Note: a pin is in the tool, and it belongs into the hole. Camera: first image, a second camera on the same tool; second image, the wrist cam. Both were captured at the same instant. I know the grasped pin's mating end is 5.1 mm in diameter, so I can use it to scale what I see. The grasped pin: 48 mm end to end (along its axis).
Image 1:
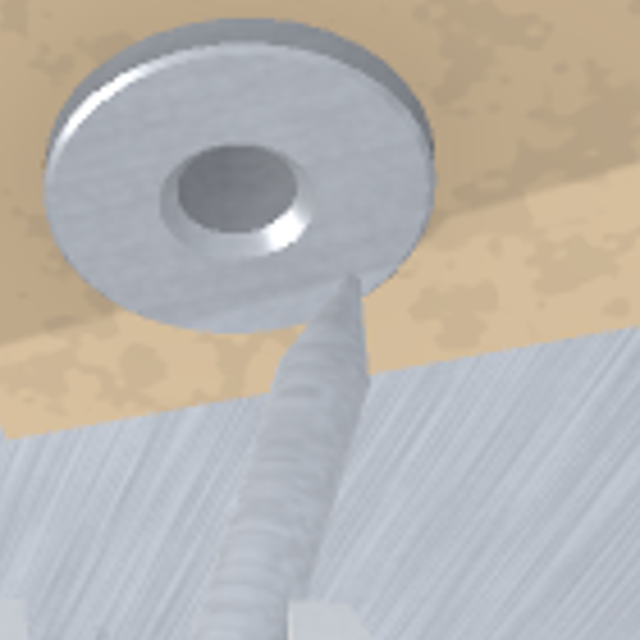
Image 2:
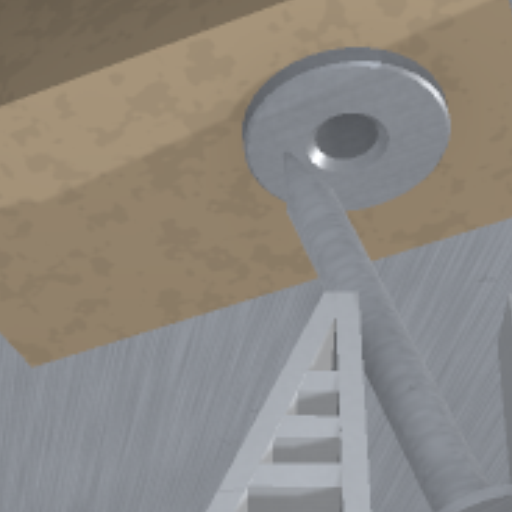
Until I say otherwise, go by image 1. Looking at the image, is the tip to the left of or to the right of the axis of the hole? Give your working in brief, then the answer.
Tip at [353, 279], hole at [236, 202]
Gap along the axis ≈ 3.3 mm
Pushed straight in, it lands at [352, 239]
Its miss has a component of 114.9 px to the right
Scale that way ≈ 17.85 px/mm
Offset = 114.9 / 17.85 = 6.4 mm
Answer: right

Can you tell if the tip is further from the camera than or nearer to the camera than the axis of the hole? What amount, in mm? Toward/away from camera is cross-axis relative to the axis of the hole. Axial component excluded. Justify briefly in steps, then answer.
Image 1: tip at [353, 279], hole at [236, 202]
Image 2: tip at [286, 153], hole at [347, 143]
Let g be the gap along the axis, d the offset away from image 1's camera, and s the offset to the right in image 1
s ≈ 6.4 mm
In image 1 it looks 4.4 mm out along the axis: 0.68 g + 0.74 d - 0.03 s = 4.4
In image 2 it looks -0.1 mm out along the axis: 0.71 g - 0.71 d - 0.01 s = -0.1
Solving: g = 3.2 mm, d = 3.3 mm
Answer: further, 3.3 mm

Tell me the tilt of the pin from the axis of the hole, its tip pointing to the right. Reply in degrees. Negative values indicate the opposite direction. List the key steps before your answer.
Tip at [353, 279]
20 mm back along its center line: [269, 549]
If it were straight, that would be at [362, 554]
The difference has a component of 93.1 px to the left
At about 19.75 px/mm, that's 93.1 / 19.75 = 4.7 mm
Its rear end leans asin(4.7 / 20) = 14° that way, so its tip points to the right
Answer: 14
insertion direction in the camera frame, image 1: [0.11, -0.79, 0.60]
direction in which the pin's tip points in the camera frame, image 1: [0.34, -0.78, 0.54]
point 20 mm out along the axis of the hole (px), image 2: [372, 287]
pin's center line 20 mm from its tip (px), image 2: [355, 290]
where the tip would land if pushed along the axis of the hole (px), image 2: [283, 131]
